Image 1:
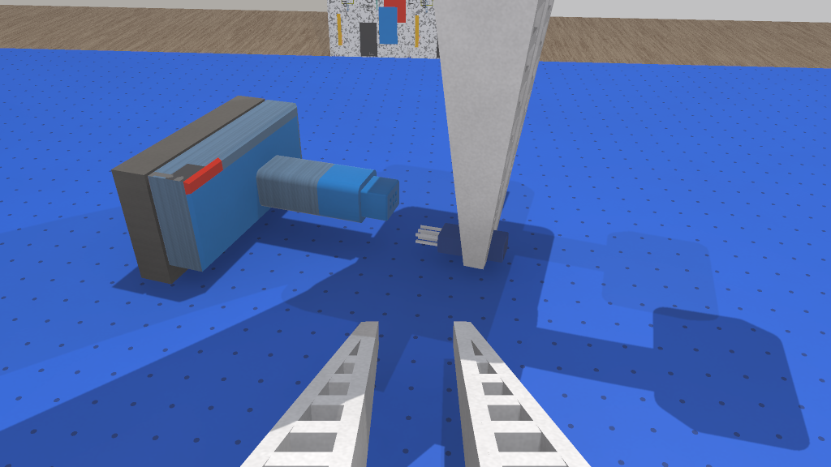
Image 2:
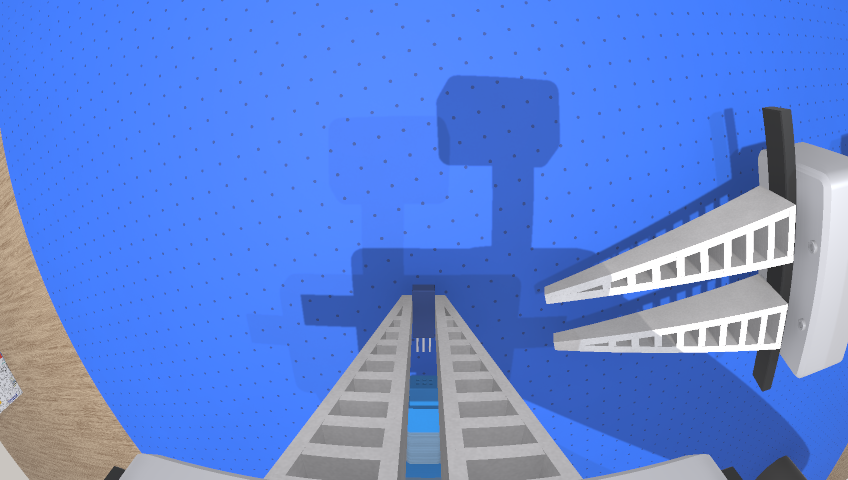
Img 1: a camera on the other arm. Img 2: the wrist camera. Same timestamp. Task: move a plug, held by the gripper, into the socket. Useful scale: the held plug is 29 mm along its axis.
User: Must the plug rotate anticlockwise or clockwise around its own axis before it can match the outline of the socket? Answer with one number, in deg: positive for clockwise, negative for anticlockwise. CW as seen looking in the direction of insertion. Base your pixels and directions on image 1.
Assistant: 0
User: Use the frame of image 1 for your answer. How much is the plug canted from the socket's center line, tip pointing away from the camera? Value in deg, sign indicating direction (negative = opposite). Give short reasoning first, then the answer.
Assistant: Tip at [418, 233]
20 mm back along its center line: [478, 243]
If it were straight, that would be at [478, 244]
The difference has a component of 0.1 px nearer to the camera
At about 0.49 px/mm, that's 0.1 / 0.49 = 0.2 mm
Its tail end leans asin(0.2 / 20) = 1° that way, so its tip points further from the camera
So: 1
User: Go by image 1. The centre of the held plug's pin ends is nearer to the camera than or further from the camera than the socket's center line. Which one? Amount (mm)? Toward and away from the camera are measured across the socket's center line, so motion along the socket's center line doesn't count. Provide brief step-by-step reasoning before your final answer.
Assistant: Image 1: tip at [418, 233], socket at [393, 200]
Image 2: tip at [423, 349], socket at [424, 381]
Let g be the gap along the axis, d the offset away from image 1's camera, and s the offset downward in image 1
s ≈ 9.4 mm
In image 1 it looks 9.7 mm out along the axis: 0.95 g + 0.3 d - 0.01 s = 9.7
In image 2 it looks -0.4 mm across the axis (right is positive): -0.85 d + 0.53 s = -0.4
Solving: g = 8.3 mm, d = 6.3 mm
So: 6.3 mm further
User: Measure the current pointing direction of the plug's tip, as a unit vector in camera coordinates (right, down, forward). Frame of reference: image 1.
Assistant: [-0.95, -0.15, 0.27]
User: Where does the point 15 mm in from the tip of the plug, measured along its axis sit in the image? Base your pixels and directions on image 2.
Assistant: [423, 318]
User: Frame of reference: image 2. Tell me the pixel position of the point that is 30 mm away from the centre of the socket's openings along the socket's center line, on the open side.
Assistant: [424, 317]
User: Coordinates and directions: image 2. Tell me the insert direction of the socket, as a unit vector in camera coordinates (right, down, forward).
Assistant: [0.00, 0.96, 0.30]
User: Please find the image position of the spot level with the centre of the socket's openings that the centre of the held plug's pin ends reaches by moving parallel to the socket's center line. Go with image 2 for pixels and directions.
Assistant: [423, 365]
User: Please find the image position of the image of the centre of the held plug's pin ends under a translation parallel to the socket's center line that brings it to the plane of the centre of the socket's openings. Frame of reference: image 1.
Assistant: [394, 229]
